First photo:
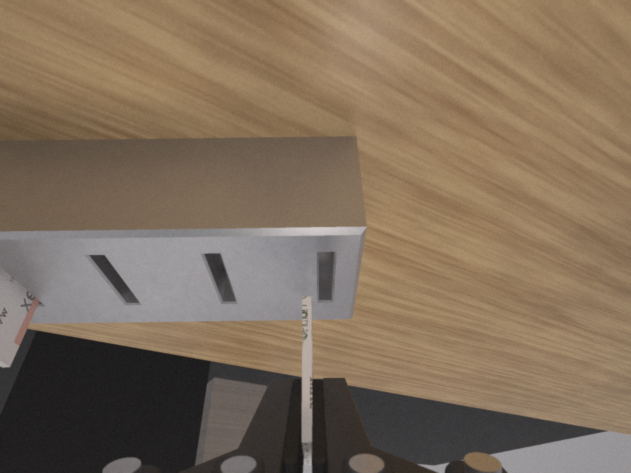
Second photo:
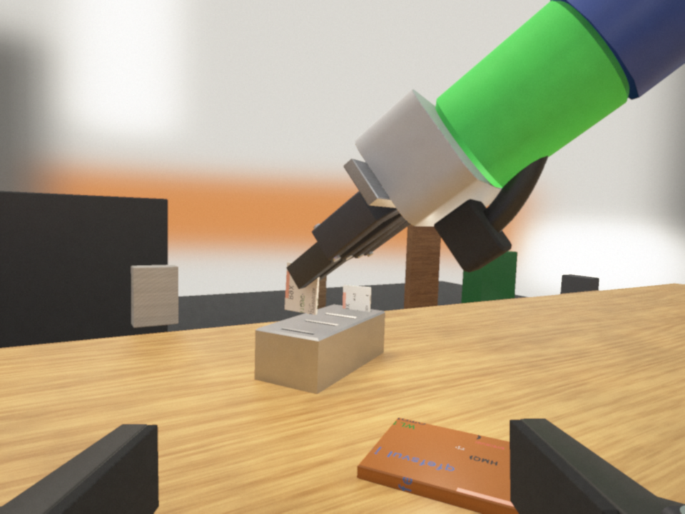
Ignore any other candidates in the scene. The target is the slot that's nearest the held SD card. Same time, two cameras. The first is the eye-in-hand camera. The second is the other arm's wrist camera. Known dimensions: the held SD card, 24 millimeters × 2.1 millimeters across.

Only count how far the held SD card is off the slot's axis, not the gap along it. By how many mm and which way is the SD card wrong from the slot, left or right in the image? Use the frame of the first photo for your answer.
5 mm left
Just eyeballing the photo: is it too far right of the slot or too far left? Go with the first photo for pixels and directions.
It's too far left.
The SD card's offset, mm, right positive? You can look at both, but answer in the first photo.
-5 mm
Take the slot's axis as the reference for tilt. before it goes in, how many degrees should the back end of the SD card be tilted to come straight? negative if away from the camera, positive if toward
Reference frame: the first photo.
-2°
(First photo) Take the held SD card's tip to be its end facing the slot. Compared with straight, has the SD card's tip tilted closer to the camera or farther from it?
Farther from the camera.
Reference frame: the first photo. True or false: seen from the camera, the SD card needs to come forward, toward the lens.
True
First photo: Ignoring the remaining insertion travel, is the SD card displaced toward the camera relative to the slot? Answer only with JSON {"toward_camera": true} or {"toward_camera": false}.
{"toward_camera": false}
